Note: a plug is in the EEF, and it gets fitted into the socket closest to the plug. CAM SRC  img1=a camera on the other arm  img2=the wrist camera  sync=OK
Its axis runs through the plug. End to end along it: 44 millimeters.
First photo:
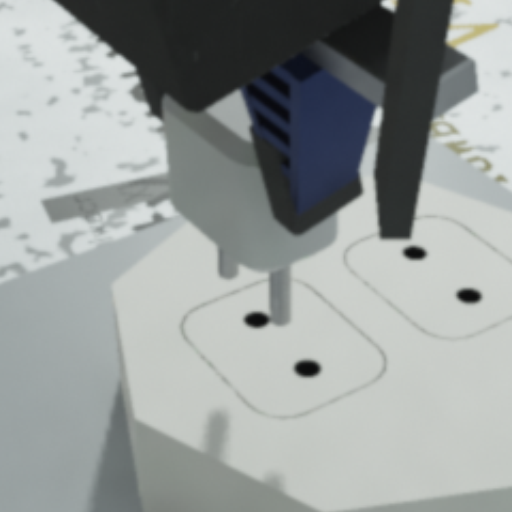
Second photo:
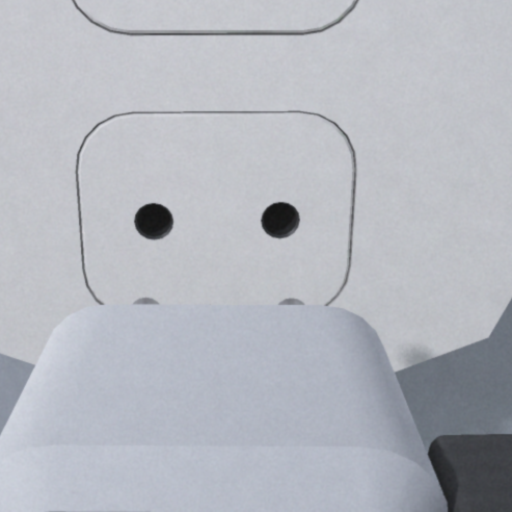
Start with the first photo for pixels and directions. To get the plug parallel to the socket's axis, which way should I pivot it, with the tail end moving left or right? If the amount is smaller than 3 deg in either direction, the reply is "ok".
ok

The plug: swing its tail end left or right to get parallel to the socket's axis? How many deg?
right, 1 deg

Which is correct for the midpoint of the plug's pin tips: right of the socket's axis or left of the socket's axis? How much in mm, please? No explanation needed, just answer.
left, 5.8 mm

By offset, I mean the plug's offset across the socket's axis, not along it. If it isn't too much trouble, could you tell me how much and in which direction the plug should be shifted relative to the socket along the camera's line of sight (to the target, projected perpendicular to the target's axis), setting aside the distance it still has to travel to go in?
3.8 mm away from the camera

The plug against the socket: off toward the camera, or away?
toward the camera

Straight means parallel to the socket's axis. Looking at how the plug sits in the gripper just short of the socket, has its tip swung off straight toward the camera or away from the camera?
Its tip has swung 2° toward the camera.

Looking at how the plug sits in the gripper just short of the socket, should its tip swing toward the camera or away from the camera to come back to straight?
Its tip should swing 2° away from the camera.
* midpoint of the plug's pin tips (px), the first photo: (253, 297)
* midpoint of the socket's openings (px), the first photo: (281, 343)
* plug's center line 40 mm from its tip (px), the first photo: (248, 122)
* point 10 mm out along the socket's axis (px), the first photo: (282, 307)
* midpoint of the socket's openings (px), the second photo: (217, 221)
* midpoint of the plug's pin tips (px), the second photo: (218, 311)
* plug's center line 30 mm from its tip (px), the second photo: (212, 466)
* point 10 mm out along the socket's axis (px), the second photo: (218, 246)
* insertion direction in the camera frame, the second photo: [-0.03, -0.31, 0.95]
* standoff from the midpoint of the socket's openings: 15.5 mm
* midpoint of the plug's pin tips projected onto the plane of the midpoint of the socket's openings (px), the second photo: (216, 263)
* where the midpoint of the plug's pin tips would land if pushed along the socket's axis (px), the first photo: (254, 355)
